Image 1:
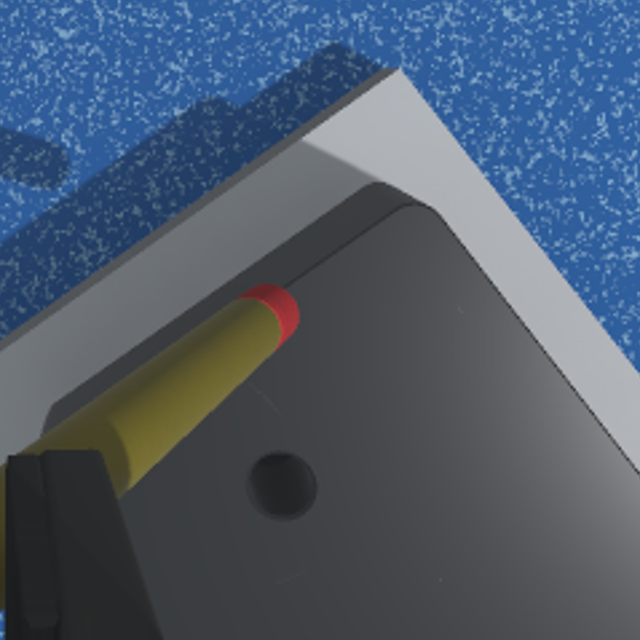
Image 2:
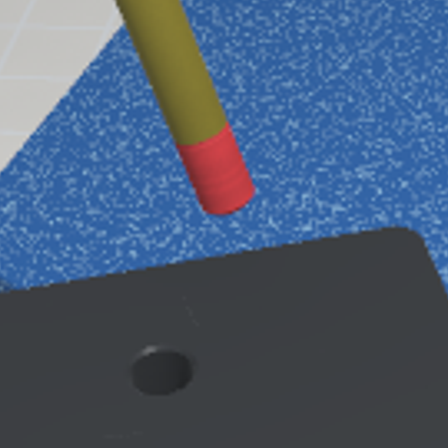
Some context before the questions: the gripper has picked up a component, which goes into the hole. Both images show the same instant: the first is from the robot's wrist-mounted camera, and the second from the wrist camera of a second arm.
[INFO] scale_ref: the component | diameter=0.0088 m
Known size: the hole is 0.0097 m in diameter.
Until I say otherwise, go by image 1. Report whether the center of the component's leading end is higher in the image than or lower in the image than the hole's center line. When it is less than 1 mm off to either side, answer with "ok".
higher
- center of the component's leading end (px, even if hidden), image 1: (270, 312)
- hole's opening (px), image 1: (281, 485)
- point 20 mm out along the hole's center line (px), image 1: (292, 528)
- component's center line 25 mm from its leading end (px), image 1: (230, 344)
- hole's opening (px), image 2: (161, 369)
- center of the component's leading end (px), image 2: (229, 202)
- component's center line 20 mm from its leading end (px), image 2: (186, 95)
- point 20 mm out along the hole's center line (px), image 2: (146, 267)
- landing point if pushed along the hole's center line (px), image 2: (234, 251)
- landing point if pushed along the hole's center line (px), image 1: (265, 300)

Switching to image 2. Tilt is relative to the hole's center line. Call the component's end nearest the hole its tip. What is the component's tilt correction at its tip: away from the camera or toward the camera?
The tip needs 8° away from the camera.

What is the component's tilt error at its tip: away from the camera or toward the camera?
The tip is off by 8° toward the camera.
